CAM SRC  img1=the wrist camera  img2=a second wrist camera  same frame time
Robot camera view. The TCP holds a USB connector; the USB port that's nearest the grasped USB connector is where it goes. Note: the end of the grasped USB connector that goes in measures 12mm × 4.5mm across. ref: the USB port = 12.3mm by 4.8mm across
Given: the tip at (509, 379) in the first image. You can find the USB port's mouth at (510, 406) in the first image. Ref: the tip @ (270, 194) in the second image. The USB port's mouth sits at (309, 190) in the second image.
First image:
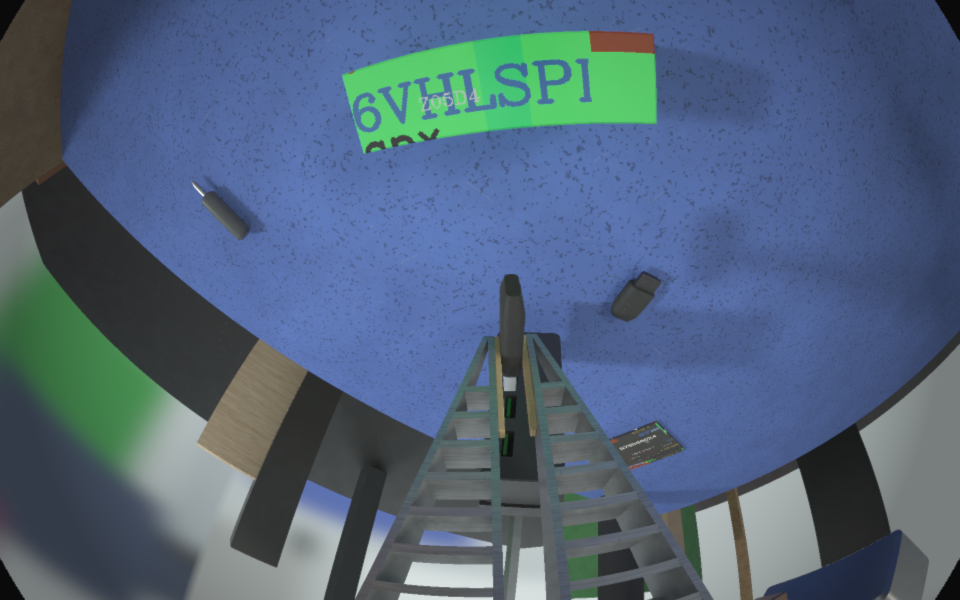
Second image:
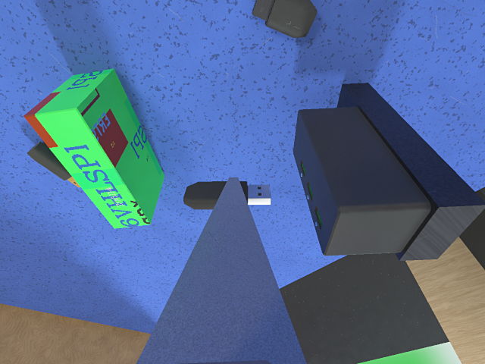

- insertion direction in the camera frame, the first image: [0.05, 0.77, 0.64]
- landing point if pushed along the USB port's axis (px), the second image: (309, 192)
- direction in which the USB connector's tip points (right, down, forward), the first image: [0.03, 0.79, 0.62]
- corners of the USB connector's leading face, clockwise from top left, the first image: (502, 367), (513, 367), (515, 391), (504, 391)
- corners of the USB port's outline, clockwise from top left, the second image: (307, 179), (313, 195), (311, 201), (306, 185)
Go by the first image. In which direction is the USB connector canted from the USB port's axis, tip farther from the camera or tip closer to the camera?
closer
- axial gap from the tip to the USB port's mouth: 21.2 mm
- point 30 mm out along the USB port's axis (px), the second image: (253, 192)
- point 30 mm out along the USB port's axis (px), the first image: (511, 364)
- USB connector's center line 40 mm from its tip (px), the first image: (511, 298)
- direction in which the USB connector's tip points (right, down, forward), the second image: [1.00, -0.01, -0.02]
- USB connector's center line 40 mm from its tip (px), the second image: (195, 195)
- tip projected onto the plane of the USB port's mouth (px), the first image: (508, 407)
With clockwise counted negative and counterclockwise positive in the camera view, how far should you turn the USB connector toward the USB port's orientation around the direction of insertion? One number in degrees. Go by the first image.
-7°
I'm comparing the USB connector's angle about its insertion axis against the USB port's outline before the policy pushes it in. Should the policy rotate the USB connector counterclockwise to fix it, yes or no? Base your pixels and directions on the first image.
No.
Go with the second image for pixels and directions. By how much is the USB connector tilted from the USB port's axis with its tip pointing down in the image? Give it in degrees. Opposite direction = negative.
2
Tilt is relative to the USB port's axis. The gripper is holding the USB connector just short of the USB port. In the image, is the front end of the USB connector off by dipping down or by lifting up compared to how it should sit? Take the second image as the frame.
down
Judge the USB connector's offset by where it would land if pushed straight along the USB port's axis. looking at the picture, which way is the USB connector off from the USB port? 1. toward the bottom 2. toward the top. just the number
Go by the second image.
1
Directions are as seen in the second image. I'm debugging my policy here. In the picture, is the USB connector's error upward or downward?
Downward
